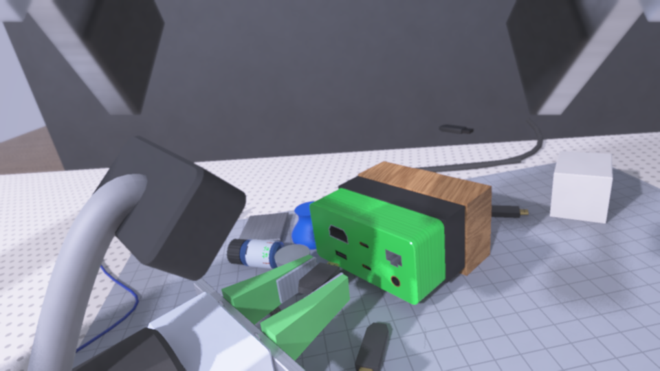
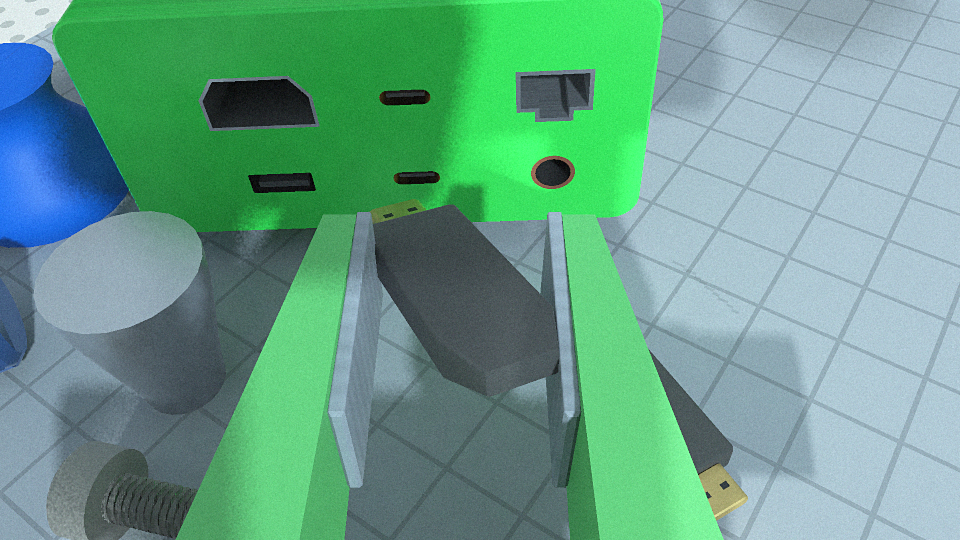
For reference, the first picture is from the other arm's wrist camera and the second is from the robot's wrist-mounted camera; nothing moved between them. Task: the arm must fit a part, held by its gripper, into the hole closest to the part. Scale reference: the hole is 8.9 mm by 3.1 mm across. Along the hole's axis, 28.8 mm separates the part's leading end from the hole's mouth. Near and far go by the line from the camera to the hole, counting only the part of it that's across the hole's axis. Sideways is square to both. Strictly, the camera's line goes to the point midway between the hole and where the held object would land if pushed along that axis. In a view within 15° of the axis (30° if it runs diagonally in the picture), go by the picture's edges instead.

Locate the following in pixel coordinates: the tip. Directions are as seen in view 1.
(333, 264)
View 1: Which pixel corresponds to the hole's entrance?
(364, 244)
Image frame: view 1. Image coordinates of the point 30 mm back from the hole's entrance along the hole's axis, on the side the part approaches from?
(332, 265)
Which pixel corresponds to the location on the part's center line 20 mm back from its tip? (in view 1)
(321, 276)
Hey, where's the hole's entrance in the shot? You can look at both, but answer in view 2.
(404, 97)
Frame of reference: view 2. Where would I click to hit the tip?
(393, 210)
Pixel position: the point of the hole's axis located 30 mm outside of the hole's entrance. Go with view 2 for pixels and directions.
(391, 219)
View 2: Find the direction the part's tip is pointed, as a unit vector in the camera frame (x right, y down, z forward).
[-0.41, -0.46, 0.78]
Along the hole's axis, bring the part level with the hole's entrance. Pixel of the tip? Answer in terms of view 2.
(406, 94)
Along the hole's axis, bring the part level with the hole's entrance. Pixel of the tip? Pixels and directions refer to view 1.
(364, 244)
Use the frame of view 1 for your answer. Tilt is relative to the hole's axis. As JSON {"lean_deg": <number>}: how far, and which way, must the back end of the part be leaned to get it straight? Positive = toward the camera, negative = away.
{"lean_deg": -29}
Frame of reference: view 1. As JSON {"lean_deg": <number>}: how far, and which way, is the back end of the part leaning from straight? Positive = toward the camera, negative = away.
{"lean_deg": 29}
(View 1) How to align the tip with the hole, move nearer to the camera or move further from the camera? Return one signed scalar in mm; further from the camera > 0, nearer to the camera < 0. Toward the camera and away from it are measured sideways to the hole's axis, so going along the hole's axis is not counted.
1
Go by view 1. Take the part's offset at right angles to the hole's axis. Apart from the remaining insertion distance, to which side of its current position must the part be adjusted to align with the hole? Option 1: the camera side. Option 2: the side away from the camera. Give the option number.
2
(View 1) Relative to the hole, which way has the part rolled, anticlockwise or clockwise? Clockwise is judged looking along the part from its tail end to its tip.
clockwise
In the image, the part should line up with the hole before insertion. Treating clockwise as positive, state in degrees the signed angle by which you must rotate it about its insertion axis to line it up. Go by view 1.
-3°
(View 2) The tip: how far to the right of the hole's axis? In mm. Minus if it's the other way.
0
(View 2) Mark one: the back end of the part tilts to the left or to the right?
right
